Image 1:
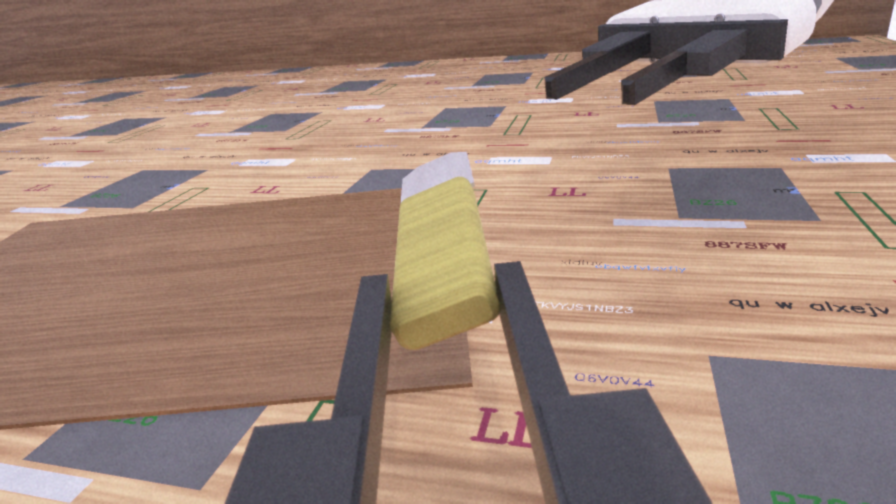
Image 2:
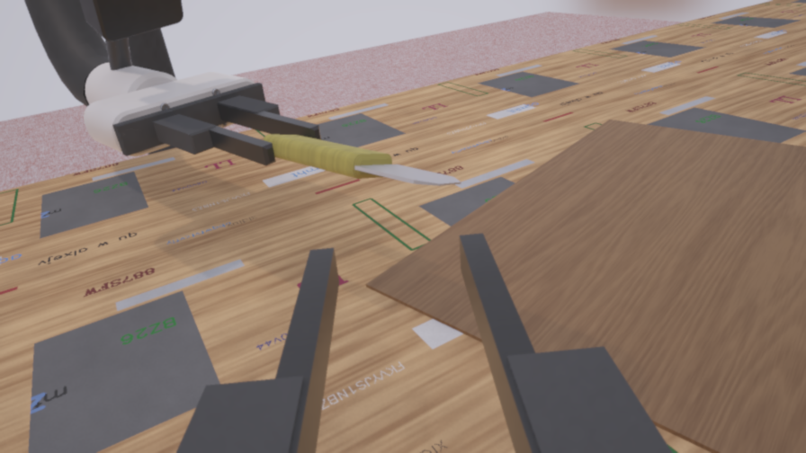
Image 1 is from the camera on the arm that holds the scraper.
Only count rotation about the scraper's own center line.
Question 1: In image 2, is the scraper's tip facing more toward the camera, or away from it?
Toward
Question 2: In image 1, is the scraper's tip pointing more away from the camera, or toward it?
Away
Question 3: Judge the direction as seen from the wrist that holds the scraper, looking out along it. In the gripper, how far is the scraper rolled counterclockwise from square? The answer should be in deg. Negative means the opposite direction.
18.5
